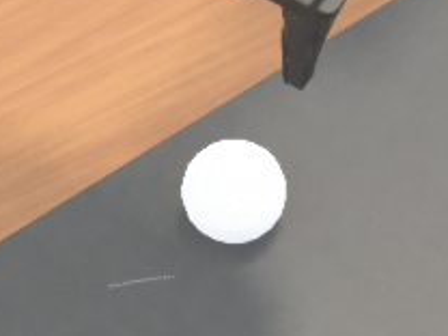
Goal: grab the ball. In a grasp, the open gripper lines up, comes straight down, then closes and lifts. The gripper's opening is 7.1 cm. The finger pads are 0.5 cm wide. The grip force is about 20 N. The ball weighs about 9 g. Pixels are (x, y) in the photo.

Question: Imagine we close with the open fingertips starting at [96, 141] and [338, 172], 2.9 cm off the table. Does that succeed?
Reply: No.
